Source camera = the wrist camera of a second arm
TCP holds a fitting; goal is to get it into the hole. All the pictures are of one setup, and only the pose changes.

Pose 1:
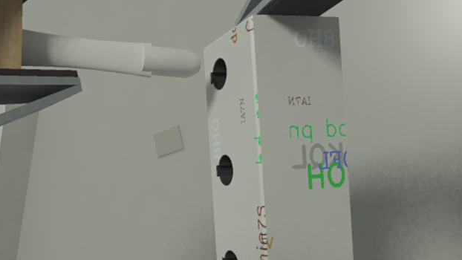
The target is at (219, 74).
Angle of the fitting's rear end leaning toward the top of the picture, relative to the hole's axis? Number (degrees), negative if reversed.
5
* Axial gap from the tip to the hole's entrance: 8 mm

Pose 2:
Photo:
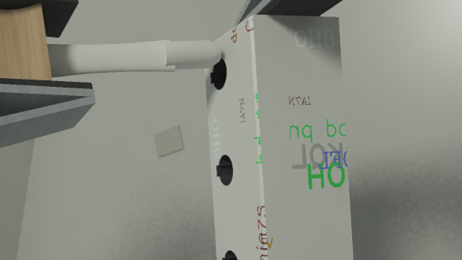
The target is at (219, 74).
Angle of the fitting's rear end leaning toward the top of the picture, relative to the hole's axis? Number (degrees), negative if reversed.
-2
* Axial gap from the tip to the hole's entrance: 2 mm

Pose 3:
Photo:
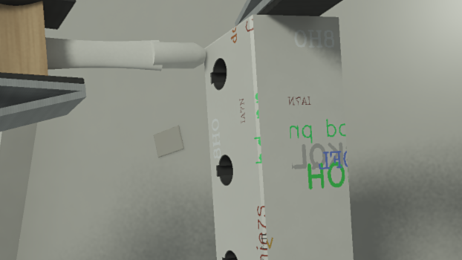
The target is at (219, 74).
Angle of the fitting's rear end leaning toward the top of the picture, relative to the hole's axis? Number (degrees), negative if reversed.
1
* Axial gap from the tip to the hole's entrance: 1 mm

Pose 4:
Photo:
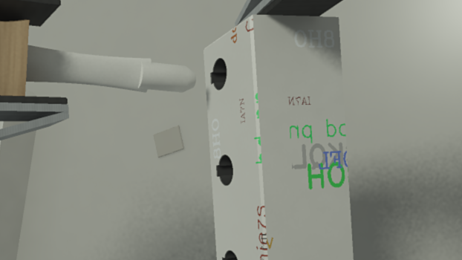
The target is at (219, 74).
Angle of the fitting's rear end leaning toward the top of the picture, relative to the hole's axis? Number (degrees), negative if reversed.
6
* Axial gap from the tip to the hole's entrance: 7 mm

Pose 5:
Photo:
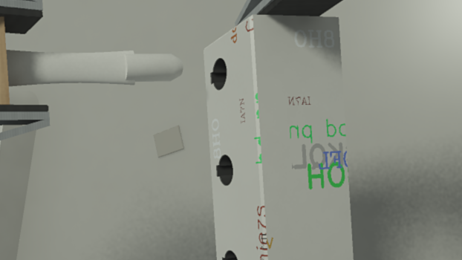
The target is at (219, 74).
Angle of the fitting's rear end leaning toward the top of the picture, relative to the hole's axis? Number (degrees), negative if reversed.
0
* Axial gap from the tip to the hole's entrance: 12 mm
